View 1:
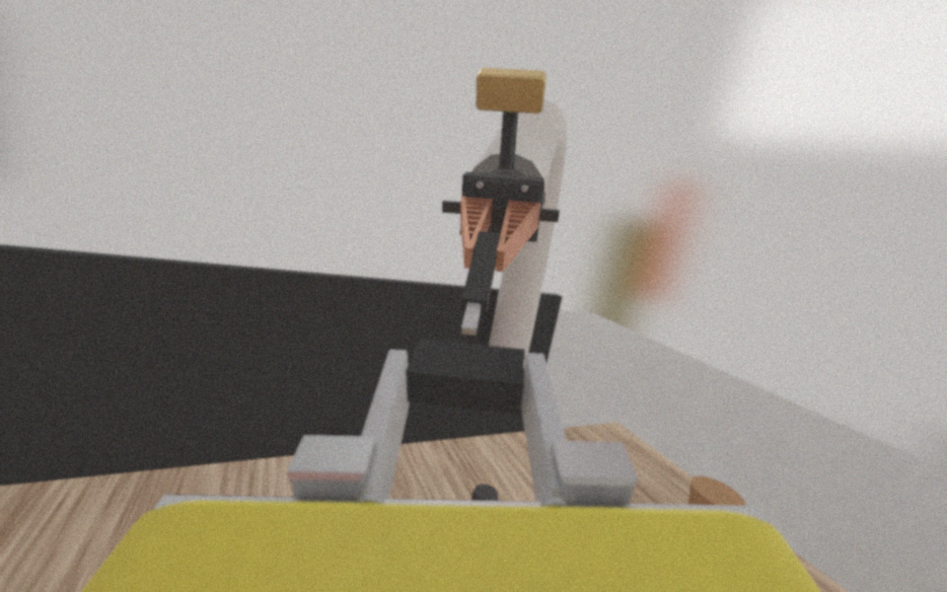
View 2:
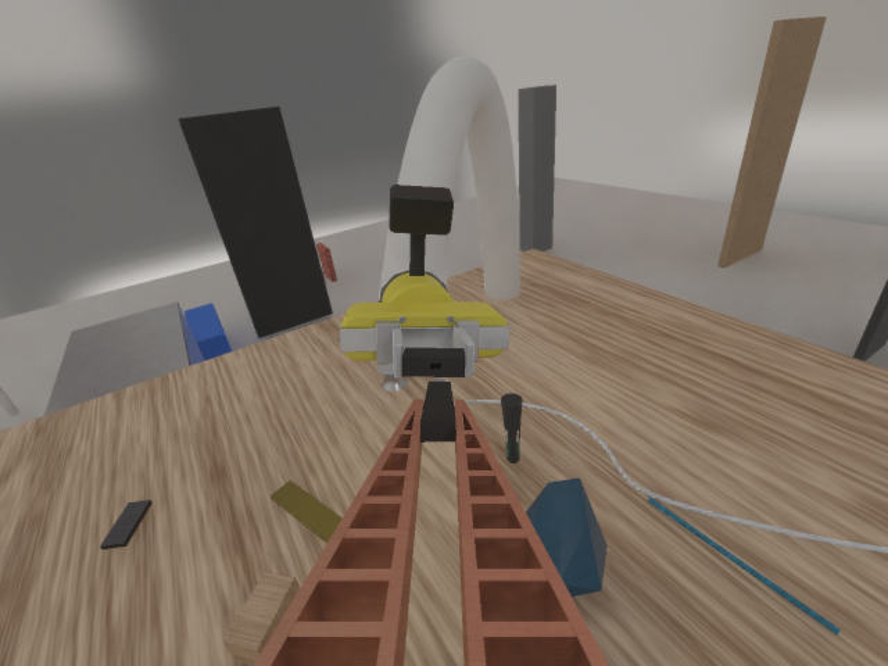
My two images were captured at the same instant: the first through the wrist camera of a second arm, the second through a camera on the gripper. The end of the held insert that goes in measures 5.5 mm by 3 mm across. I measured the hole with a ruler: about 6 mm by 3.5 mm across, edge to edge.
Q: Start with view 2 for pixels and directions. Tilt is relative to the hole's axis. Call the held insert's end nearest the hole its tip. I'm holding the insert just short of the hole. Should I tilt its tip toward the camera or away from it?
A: Toward the camera.
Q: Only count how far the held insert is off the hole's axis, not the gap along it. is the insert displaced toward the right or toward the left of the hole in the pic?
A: toward the right
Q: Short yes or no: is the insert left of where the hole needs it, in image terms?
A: No
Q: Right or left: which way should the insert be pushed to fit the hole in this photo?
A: It should be pushed to the left.
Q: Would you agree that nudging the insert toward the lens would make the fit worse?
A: No
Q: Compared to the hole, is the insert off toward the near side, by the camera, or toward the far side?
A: Toward the far side, 1.8 mm.
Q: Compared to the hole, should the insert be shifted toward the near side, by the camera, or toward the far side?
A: Toward the near side, 1.8 mm.
